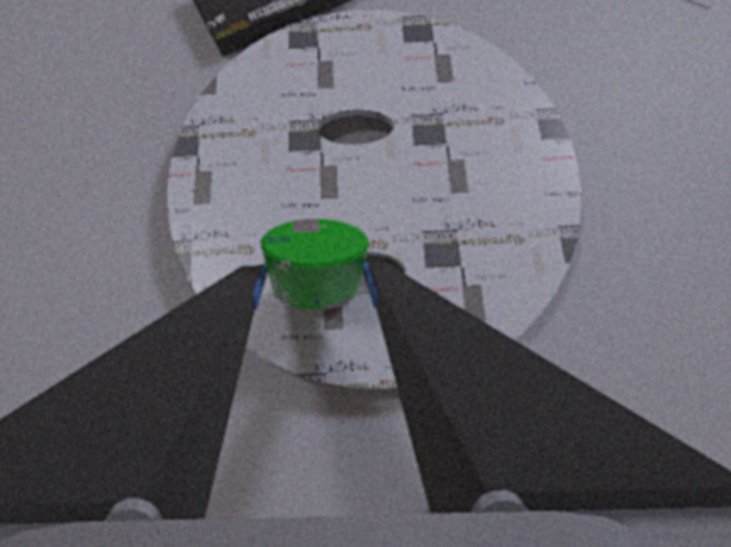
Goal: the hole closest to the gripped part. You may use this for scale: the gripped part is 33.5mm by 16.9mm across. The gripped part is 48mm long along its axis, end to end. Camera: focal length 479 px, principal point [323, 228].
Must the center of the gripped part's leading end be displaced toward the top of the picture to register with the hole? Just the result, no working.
Yes

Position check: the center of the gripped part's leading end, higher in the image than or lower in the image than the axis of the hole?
Lower

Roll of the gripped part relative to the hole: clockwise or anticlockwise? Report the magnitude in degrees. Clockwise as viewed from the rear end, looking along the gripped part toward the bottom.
0 degrees

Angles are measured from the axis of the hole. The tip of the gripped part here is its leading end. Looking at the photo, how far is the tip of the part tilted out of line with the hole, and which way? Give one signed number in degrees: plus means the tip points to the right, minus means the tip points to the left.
-4°

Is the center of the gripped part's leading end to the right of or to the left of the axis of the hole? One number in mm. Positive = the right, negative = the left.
-19.2

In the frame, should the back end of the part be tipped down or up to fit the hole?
down
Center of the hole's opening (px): [363, 272]
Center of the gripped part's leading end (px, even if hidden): [315, 290]
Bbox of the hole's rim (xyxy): [321, 251, 406, 295]
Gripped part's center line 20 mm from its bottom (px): [315, 272]
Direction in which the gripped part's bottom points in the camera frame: [-0.01, 0.43, 0.90]

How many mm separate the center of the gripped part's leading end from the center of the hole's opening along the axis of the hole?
Can't tell exactly when looking along the axis: roughly 0 to 14 mm. A look from the side would help.
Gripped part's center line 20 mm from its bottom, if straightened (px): [311, 279]
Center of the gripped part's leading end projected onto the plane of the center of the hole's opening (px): [315, 291]
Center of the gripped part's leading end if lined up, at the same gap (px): [363, 271]
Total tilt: 8 degrees
